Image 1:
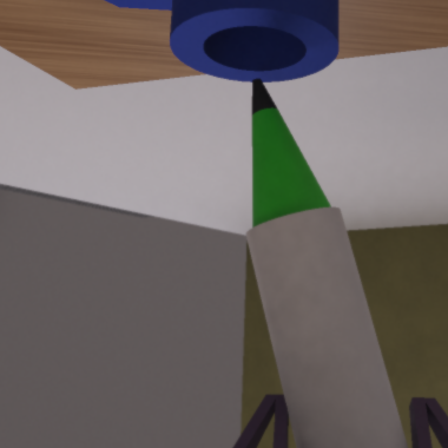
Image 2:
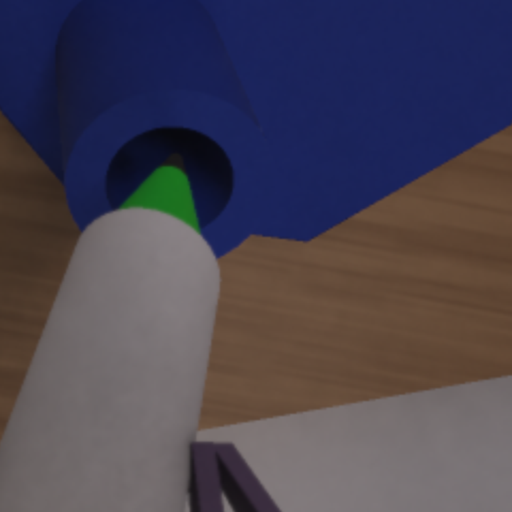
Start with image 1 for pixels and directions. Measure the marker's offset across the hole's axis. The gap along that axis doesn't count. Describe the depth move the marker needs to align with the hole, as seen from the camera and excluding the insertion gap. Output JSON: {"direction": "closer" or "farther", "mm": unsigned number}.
{"direction": "closer", "mm": 6.0}
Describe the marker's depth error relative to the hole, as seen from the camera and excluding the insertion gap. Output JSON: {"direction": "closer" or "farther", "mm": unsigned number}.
{"direction": "farther", "mm": 6.0}
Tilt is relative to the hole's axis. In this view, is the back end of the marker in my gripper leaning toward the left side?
No
